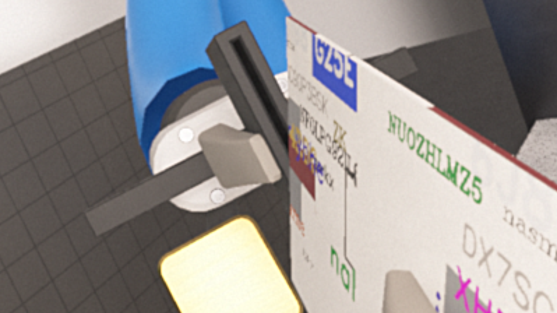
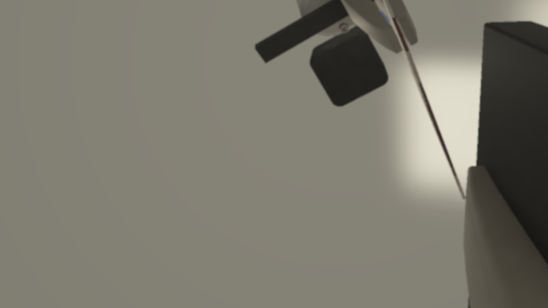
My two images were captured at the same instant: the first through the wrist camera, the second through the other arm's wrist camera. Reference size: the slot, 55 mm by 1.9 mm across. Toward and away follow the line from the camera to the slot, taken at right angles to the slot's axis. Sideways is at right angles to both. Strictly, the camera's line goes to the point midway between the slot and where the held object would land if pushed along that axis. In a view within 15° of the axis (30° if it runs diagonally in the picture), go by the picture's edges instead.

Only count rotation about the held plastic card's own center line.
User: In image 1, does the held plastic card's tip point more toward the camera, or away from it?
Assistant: away
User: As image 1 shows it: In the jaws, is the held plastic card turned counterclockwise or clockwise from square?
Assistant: counterclockwise
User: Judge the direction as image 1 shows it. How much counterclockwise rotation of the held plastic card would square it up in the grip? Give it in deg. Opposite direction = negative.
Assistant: -5
